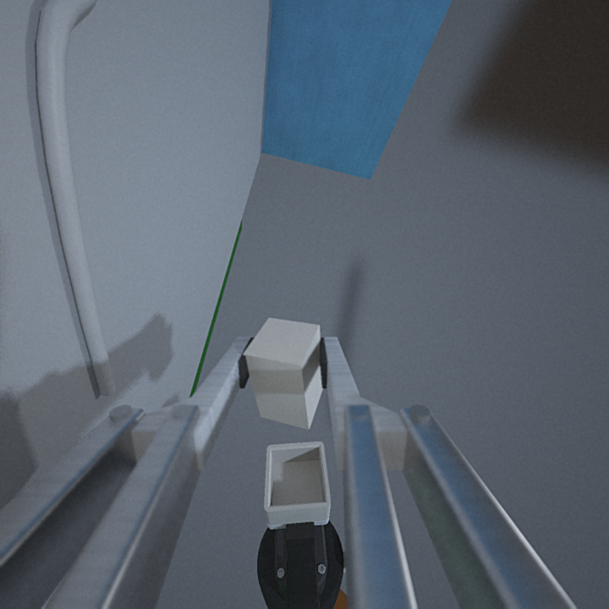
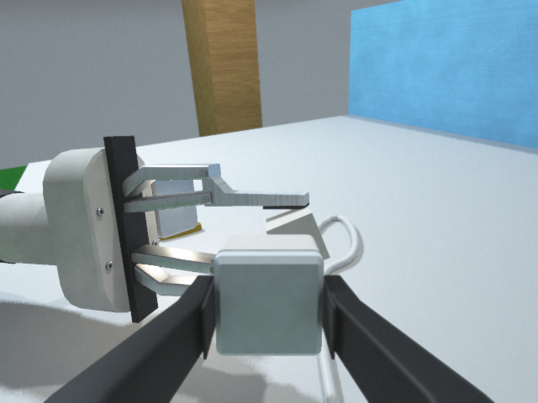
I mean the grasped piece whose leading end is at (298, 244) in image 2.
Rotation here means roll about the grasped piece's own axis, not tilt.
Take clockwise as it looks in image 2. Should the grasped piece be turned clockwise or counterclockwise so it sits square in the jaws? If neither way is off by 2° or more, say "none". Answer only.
clockwise
